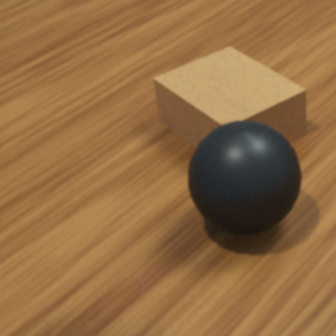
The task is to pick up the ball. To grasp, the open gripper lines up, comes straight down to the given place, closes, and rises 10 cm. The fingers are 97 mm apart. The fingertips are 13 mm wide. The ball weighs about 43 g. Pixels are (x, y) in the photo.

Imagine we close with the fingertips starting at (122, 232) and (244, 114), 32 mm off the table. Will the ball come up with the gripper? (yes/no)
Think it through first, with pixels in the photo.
Way in: clear.
The fingers overlap it by 14 mm from their tips.
They meet a corner or a slope.
That's too steep for friction to hold.
Answer: no
